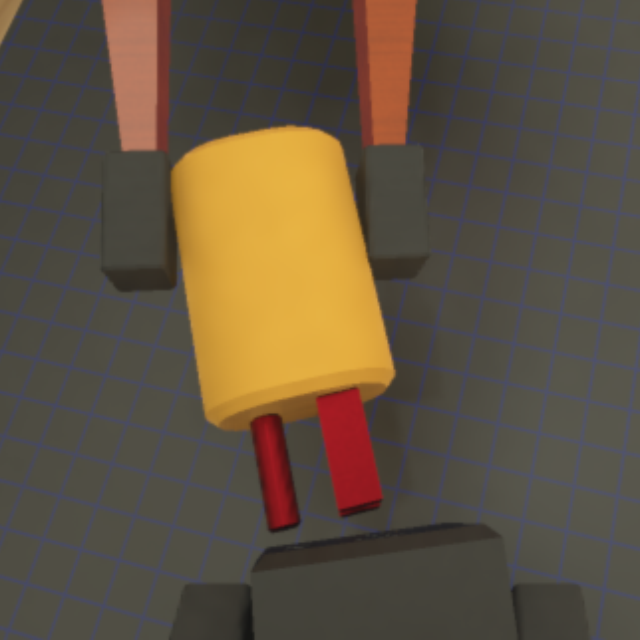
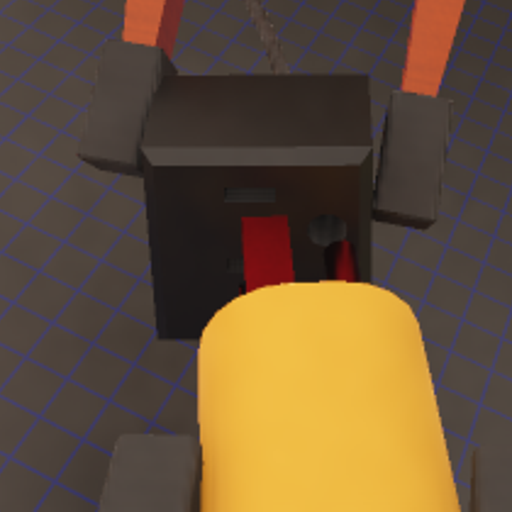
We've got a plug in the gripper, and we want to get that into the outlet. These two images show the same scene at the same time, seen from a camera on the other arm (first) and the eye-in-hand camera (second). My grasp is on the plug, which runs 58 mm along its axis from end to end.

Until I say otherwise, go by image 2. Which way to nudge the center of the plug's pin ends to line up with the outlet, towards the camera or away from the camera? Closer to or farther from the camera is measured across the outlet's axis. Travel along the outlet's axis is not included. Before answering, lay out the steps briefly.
Image 2: tip at (298, 251), outlet at (286, 230)
Image 1: tip at (325, 519), outlet at (340, 541)
Let g be the gap along the axis, d the offset away from image 2's camera, and s the offset to the right in image 2
s ≈ 1.8 mm
In image 2 it looks 2.8 mm out along the axis: 0.63 g + 0.77 d - 0.01 s = 2.8
In image 1 it looks 3.1 mm out along the axis: 1.0 g + 0.03 d = 3.1
Solving: g = 3.1 mm, d = 1.2 mm
Final answer: towards
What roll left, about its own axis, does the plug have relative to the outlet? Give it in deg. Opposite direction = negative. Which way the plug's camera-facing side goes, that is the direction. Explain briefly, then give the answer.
Across its tip, its midline runs from (240, 253) to (355, 249)
Matched to the outlet, that would run from (240, 256) to (355, 246)
So it's rolled about 4° right
Final answer: -4
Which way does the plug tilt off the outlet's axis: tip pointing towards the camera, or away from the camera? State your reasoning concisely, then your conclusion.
If it were straight, the plug would be seen about 40° from end-on
It's seen about 45° from end-on
Its tail end leans 45 - 40 = 5° away from the camera, so its tip points towards the camera
Final answer: towards
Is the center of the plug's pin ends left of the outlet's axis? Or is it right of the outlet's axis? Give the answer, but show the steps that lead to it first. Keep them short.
Tip at (298, 251), outlet at (286, 230)
Gap along the axis ≈ 3.1 mm
Pushed straight in, it lands at (299, 237)
Its miss has a component of 12.6 px right
Scale that way ≈ 6.92 px/mm
Offset = 12.6 / 6.92 = 1.8 mm
Final answer: right
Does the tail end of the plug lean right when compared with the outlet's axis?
yes
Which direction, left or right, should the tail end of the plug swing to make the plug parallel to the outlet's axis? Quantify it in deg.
left, 6°
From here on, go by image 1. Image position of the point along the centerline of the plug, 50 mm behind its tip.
(263, 200)
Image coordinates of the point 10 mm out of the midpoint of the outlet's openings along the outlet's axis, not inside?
(333, 467)
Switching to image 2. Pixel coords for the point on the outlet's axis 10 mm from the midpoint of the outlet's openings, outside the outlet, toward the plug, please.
(284, 278)
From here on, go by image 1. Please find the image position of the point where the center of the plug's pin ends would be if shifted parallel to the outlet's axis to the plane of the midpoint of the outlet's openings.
(327, 542)
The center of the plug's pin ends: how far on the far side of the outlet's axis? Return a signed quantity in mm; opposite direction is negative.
+1.1
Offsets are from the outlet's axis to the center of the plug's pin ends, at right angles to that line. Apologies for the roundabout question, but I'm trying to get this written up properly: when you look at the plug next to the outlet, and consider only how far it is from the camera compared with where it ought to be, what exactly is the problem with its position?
It's too far from the camera
